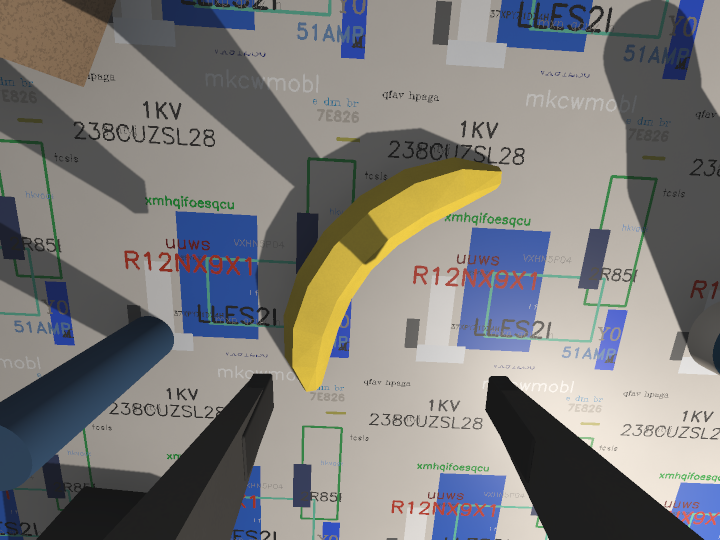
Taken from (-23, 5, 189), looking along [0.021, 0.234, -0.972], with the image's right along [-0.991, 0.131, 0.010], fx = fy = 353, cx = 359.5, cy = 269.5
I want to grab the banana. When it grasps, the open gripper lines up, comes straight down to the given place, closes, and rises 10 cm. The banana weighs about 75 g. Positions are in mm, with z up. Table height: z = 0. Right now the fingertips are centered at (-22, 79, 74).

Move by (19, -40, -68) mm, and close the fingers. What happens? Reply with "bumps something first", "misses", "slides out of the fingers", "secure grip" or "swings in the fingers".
secure grip

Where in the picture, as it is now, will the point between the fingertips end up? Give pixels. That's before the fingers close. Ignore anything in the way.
(327, 257)

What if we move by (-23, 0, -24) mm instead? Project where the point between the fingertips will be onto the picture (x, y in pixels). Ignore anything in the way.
(429, 353)

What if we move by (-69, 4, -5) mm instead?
(560, 370)
